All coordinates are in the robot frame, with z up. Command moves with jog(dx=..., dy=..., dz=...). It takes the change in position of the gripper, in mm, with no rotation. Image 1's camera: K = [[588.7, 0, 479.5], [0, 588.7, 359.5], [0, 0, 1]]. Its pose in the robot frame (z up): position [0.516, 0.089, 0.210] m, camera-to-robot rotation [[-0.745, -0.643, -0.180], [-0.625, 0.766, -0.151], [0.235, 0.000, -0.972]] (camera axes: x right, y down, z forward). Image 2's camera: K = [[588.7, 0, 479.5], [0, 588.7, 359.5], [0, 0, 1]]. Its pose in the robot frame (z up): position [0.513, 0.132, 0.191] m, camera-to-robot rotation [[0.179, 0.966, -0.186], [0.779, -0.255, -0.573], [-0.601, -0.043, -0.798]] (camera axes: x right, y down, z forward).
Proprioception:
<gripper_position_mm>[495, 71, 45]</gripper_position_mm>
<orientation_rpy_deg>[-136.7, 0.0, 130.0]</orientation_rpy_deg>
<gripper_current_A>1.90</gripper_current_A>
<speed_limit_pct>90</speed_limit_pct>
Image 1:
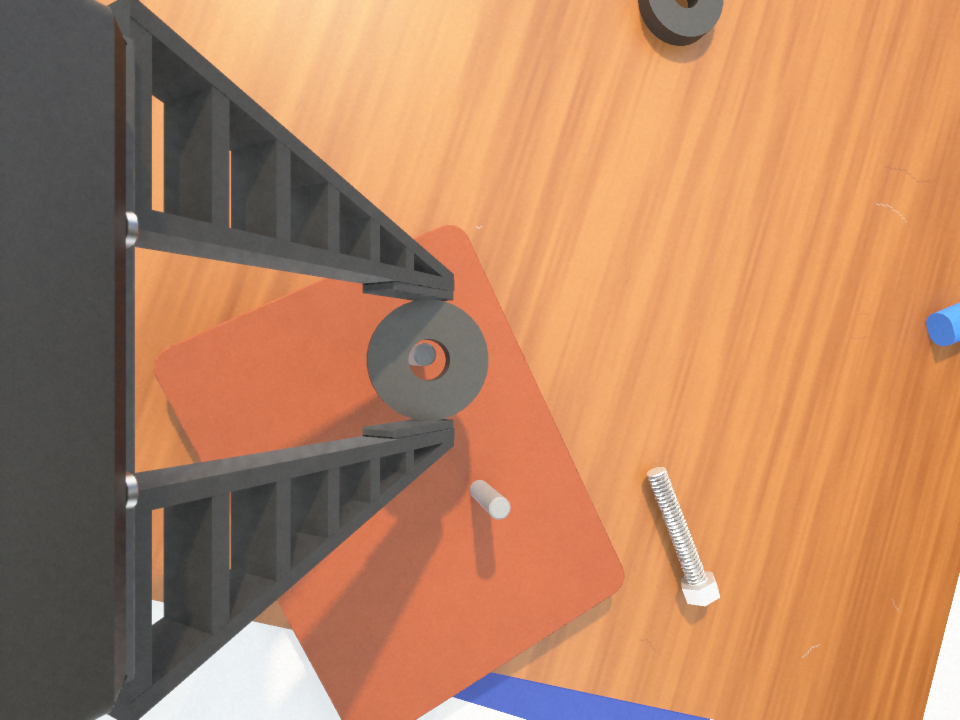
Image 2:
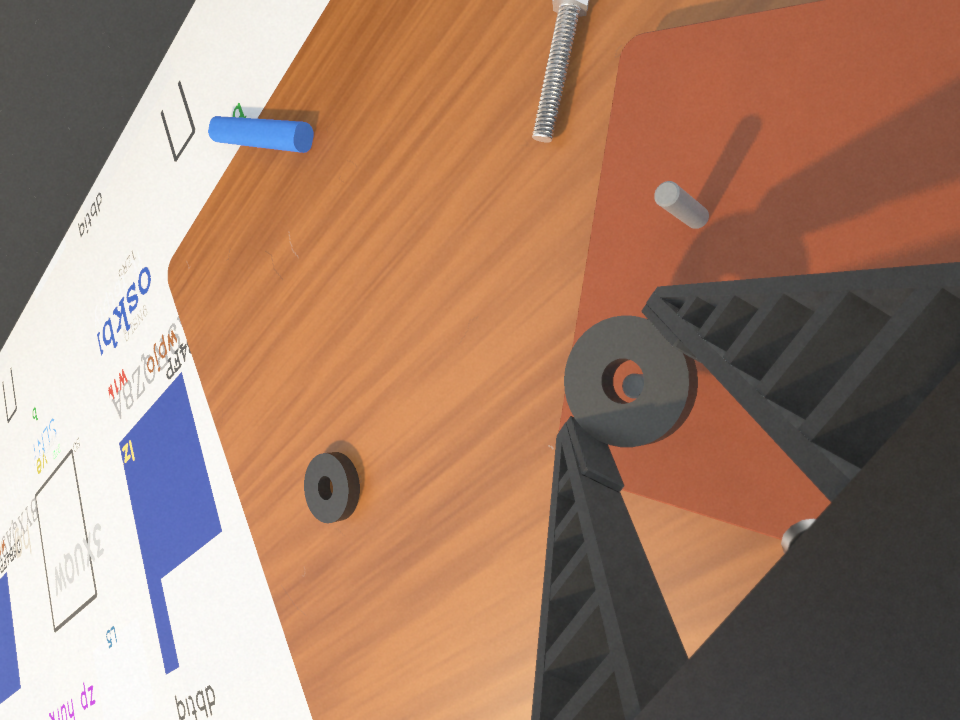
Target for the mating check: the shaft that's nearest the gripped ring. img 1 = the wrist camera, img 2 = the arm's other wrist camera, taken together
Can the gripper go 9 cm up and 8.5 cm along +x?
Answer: jog(dx=85, dy=0, dz=90)
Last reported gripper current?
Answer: 1.90 A
